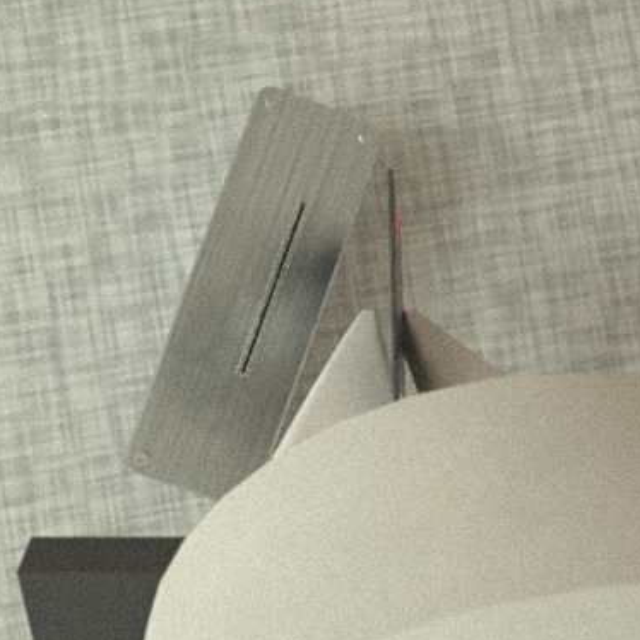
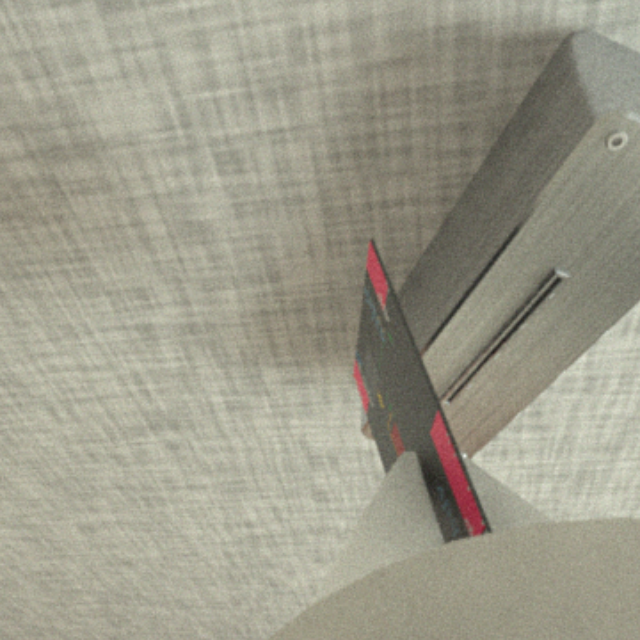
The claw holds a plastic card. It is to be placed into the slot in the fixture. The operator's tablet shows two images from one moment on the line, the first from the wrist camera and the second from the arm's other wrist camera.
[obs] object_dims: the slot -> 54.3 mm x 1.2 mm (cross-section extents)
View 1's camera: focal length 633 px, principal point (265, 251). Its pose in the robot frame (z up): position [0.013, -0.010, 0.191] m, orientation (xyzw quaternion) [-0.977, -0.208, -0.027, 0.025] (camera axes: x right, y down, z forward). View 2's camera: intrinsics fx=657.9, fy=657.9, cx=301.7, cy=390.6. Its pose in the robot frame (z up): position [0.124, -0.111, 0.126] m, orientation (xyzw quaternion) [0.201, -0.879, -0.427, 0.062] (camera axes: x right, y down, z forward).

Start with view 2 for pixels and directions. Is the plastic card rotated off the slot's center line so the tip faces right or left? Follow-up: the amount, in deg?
Left, 15°
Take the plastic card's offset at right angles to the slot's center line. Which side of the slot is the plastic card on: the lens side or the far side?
the lens side
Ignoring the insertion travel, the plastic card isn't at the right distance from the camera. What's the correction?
Move it farther from the camera.
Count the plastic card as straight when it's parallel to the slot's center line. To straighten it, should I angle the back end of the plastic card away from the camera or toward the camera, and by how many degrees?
Toward the camera, 10 degrees
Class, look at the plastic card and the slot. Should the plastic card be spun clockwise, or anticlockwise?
clockwise
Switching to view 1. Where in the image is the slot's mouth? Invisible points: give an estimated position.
(274, 286)
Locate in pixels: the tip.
(402, 332)
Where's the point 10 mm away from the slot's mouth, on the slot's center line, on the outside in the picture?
(276, 287)
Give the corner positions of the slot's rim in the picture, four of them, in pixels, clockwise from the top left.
(301, 204), (304, 206), (246, 369), (242, 367)
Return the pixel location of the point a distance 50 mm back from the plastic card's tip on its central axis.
(398, 328)
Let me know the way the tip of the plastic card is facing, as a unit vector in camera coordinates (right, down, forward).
[0.23, 0.14, 0.96]
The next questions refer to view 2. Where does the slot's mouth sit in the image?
(497, 347)
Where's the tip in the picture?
(361, 316)
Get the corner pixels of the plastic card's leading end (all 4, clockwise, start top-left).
(368, 243), (372, 243), (356, 372), (353, 372)
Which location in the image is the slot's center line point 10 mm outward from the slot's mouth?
(502, 375)
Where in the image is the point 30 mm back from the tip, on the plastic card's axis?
(396, 413)
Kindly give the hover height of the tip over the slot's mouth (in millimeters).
4 mm
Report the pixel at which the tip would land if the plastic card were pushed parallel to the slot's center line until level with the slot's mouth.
(361, 305)
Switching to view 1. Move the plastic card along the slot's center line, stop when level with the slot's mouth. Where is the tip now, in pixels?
(399, 331)
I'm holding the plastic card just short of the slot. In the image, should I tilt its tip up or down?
Up
